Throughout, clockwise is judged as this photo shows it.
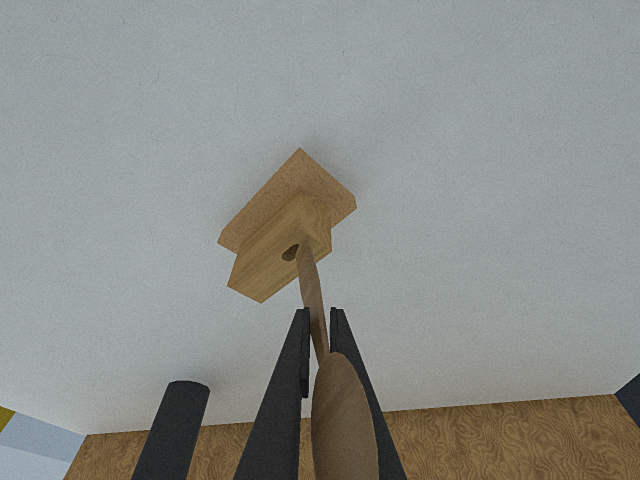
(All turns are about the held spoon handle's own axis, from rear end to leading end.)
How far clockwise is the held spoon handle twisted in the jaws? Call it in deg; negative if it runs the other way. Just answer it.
25
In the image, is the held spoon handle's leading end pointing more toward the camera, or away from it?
away
